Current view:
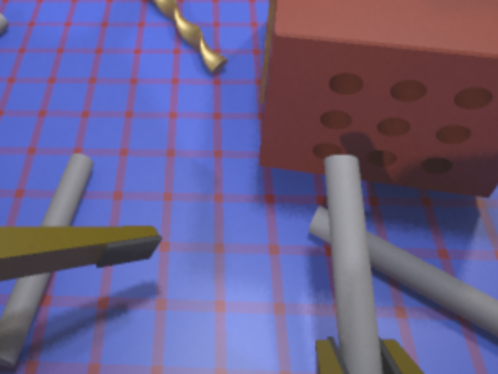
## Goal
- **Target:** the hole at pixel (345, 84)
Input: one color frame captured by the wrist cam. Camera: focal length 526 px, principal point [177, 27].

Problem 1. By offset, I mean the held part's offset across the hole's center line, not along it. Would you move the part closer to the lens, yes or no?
Yes

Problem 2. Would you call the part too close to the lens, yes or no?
No

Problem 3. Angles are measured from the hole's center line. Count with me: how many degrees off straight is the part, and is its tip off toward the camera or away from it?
14.0 degrees, toward the camera.

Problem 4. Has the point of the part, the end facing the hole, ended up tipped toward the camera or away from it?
Toward the camera

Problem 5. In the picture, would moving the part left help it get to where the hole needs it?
No

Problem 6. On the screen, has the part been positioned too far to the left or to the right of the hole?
It has been positioned too far to the left.

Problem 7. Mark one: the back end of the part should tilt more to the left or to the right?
left

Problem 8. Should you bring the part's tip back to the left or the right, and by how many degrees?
The right, 2.9°

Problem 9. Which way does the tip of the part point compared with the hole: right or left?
Left
